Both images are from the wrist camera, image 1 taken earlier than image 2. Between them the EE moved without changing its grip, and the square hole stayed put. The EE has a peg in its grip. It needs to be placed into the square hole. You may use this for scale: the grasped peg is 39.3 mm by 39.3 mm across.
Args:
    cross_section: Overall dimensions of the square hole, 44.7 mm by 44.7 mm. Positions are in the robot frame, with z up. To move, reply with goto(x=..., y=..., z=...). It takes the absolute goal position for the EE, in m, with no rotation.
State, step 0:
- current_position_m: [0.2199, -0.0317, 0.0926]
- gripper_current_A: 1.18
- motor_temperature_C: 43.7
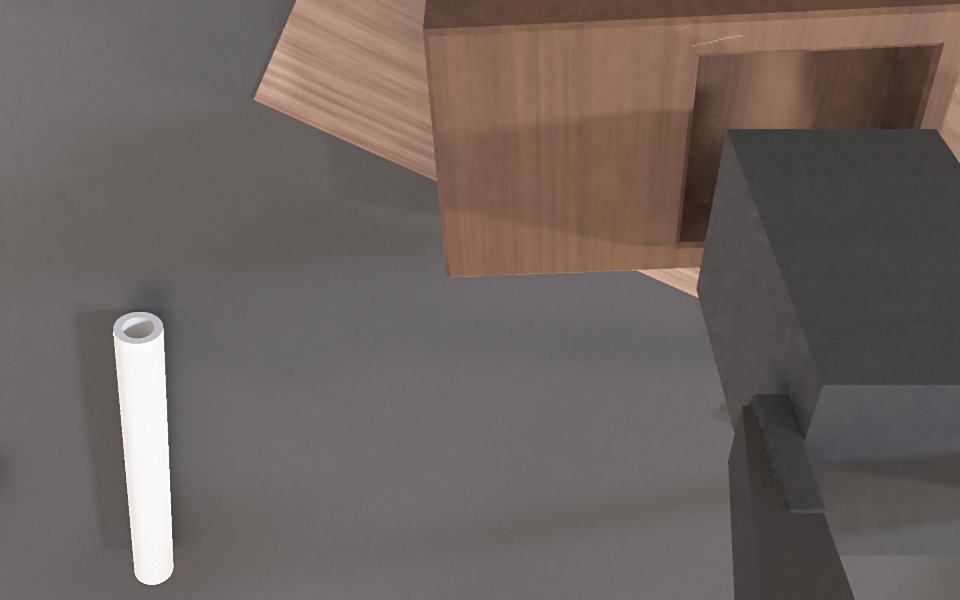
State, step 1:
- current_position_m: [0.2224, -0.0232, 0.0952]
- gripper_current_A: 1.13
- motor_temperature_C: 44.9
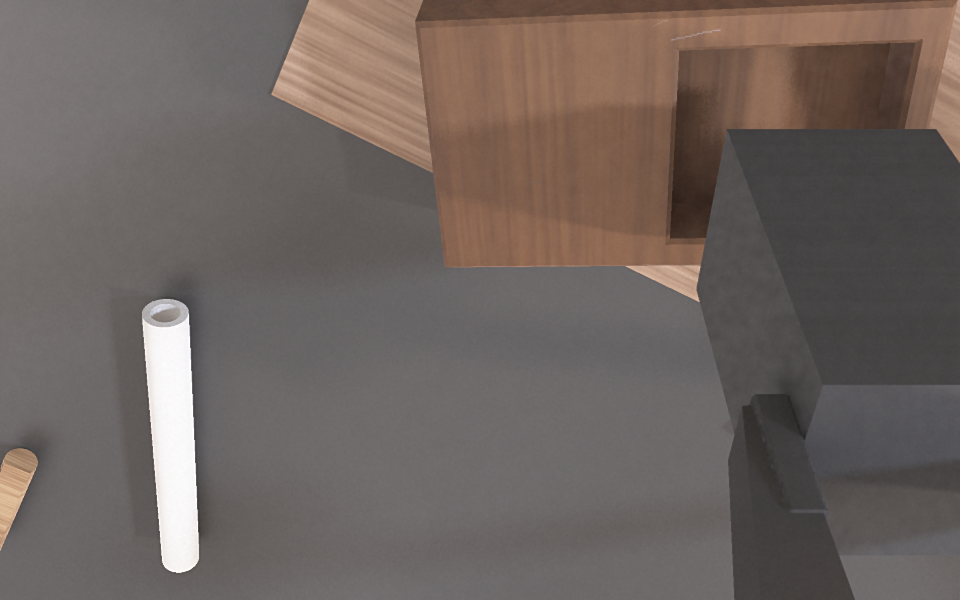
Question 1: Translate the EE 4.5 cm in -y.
goto(x=0.2224, y=-0.0682, z=0.0952)
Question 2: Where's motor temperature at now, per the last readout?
44.9 C
